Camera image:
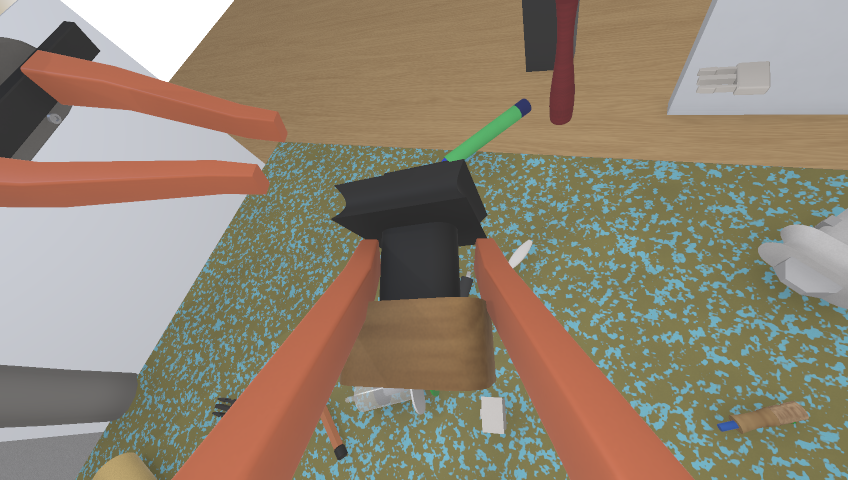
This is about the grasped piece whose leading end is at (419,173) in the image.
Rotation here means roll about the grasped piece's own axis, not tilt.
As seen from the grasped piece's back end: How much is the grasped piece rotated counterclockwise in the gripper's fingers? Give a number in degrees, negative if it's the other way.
19

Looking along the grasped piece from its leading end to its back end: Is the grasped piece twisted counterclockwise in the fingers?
No

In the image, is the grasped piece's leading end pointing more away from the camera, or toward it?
Away

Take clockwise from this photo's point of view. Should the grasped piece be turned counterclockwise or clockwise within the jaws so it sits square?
Clockwise
